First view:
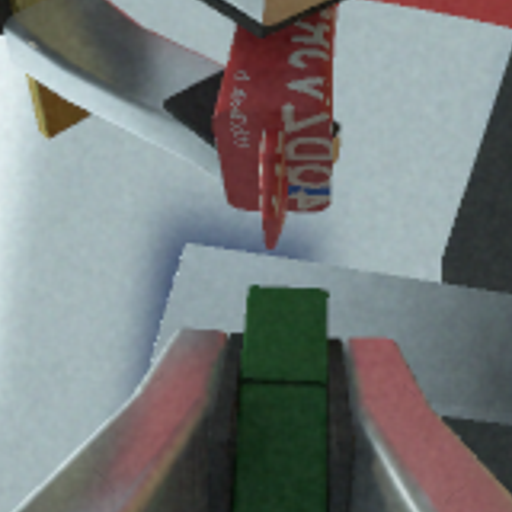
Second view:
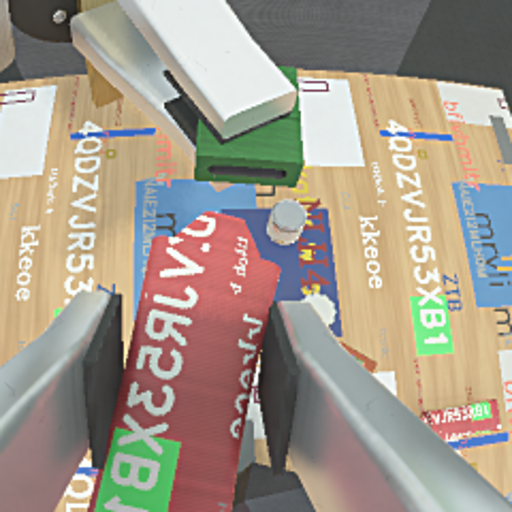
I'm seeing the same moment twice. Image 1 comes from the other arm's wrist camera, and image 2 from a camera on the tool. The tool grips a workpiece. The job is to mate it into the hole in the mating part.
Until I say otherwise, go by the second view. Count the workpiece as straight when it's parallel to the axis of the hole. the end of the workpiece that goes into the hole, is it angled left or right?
right
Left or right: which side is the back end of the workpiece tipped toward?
Left
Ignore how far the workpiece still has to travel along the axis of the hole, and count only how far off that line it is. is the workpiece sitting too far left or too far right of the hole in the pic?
too far left
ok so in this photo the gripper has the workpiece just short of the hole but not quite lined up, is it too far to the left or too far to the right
too far to the left
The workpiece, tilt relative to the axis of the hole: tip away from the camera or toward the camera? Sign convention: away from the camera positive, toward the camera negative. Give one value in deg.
0
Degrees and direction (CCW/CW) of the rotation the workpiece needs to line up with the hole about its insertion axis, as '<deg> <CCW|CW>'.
4 CCW
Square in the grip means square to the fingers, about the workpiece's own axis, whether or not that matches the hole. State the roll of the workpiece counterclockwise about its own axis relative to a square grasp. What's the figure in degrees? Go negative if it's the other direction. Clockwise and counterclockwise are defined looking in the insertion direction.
-4
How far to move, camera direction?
3.6 mm away from the camera.
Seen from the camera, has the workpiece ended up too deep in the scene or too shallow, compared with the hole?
Too shallow
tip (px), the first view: (268, 234)
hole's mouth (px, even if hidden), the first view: (285, 342)
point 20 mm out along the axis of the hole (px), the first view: (291, 229)
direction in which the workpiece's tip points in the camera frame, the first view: [0.00, 0.91, -0.42]
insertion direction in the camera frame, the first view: [0.03, 0.82, -0.57]
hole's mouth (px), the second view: (247, 171)
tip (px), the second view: (225, 216)
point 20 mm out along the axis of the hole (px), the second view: (247, 248)
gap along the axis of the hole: 14.4 mm
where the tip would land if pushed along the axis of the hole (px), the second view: (226, 162)
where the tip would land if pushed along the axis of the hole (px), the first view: (262, 319)
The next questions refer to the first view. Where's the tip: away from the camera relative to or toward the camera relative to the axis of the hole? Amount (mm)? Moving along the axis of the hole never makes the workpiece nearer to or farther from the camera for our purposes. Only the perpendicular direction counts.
toward, 5.0 mm
